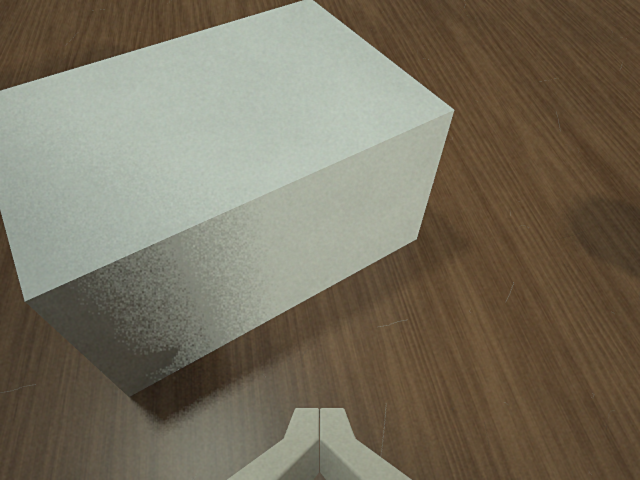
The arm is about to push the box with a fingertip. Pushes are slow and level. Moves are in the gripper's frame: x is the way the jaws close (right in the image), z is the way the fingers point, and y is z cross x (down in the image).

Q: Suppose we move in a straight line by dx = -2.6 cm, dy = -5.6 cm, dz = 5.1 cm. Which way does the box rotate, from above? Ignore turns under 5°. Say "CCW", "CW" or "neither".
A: neither
